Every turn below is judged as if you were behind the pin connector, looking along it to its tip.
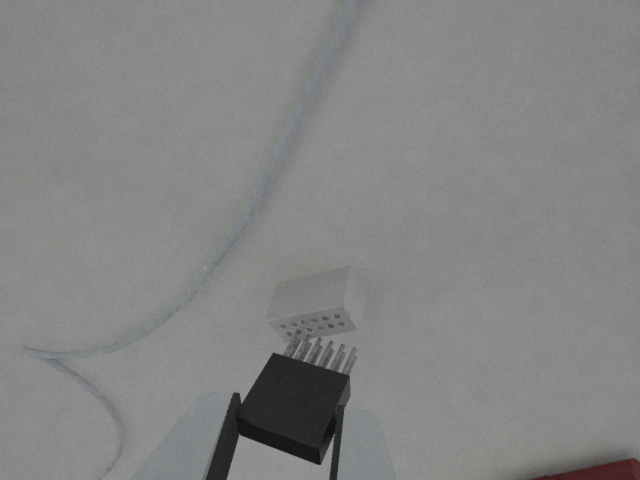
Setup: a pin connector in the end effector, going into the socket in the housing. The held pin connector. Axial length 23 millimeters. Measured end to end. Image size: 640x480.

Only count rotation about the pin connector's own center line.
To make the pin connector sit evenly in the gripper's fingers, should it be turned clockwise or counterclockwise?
clockwise
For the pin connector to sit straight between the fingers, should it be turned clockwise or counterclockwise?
clockwise
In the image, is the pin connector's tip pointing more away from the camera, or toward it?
away
